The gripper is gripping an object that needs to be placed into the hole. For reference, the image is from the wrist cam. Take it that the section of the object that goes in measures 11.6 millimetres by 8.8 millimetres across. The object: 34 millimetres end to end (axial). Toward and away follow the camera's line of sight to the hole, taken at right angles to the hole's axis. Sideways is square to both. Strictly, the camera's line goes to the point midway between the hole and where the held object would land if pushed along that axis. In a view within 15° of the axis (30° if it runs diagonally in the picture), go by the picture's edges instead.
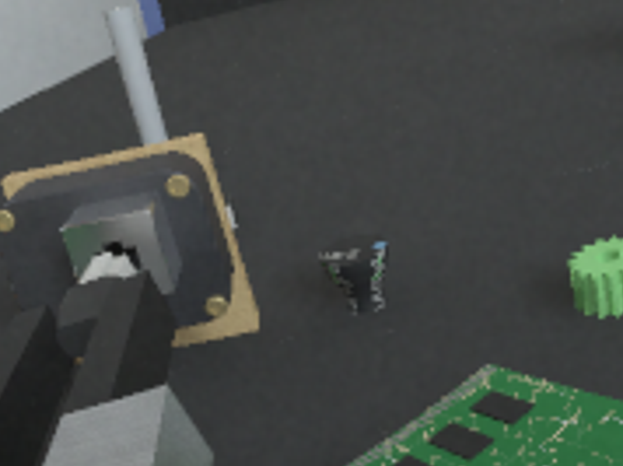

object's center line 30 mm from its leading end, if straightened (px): (87, 325)
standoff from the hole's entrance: 12 mm

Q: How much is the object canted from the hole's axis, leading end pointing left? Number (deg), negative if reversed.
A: 1

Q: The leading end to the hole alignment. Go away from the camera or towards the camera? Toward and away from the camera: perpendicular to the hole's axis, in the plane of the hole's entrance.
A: away

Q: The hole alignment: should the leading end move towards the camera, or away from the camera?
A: away

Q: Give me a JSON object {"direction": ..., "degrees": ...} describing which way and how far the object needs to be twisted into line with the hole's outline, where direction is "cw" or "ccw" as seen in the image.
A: {"direction": "cw", "degrees": 10}

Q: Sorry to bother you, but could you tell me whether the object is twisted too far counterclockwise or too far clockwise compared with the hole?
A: Counterclockwise
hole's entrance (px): (117, 261)
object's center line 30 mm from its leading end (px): (89, 330)

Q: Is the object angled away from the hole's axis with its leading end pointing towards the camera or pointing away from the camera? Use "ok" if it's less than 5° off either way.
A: ok
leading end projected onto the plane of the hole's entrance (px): (119, 255)
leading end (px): (111, 272)
